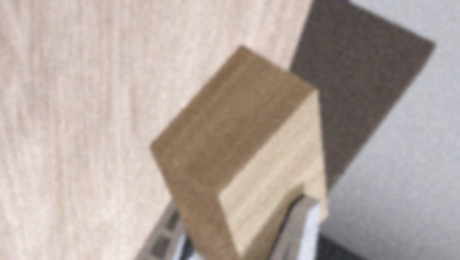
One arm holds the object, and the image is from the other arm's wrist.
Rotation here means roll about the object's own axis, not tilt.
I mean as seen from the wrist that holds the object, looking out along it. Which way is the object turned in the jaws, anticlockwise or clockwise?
anticlockwise
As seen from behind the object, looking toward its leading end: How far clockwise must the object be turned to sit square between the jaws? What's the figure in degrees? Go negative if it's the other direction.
7
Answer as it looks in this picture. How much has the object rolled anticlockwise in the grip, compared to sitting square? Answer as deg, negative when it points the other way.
-7
